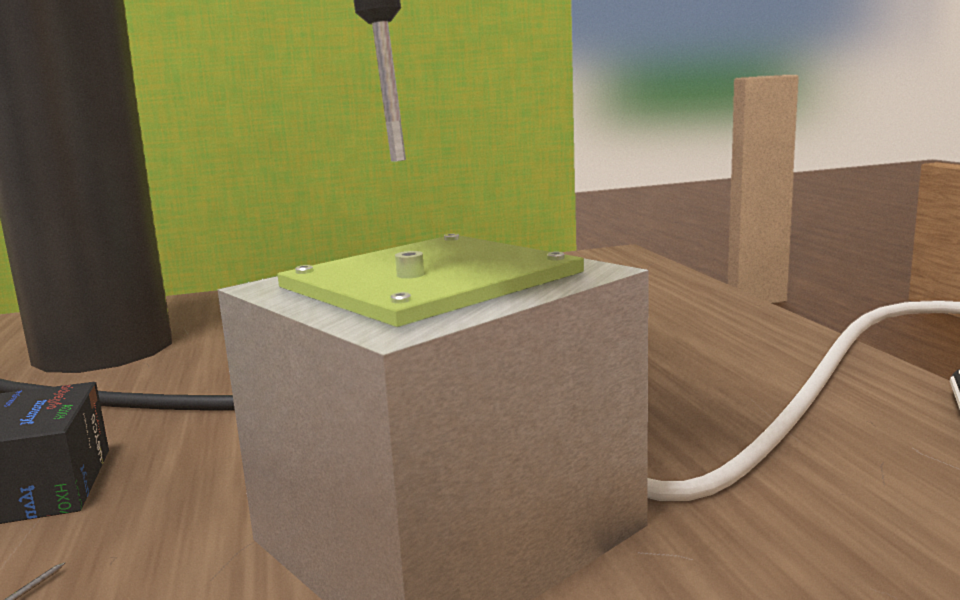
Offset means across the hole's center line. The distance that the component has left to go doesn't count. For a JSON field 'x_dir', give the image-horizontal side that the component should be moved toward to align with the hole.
right
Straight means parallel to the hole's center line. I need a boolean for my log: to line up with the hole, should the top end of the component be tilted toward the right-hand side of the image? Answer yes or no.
yes
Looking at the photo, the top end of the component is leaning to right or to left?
left
